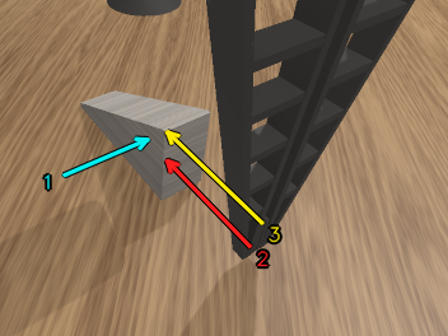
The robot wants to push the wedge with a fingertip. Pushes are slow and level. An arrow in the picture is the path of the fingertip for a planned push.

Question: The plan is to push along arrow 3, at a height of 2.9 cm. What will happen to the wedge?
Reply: It slides along with almost no turn.
